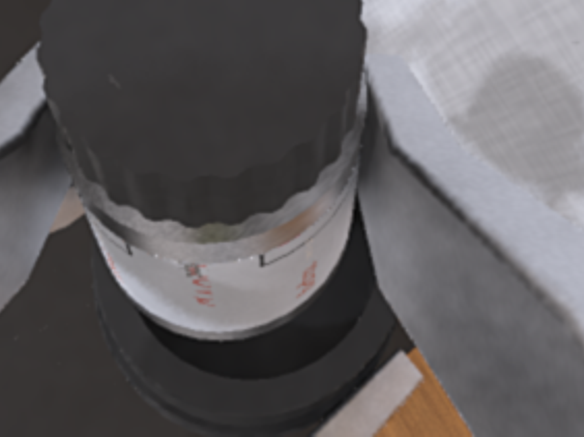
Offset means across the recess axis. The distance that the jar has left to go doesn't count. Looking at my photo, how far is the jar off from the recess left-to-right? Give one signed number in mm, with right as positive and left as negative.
-4.1 mm

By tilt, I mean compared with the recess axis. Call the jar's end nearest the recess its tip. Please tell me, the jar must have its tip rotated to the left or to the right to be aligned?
To the left.

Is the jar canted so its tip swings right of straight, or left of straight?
Right

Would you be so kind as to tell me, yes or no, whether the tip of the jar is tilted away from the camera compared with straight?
No

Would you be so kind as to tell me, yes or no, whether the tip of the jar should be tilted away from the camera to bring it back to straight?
Yes

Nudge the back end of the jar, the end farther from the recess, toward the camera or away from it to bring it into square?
Toward the camera
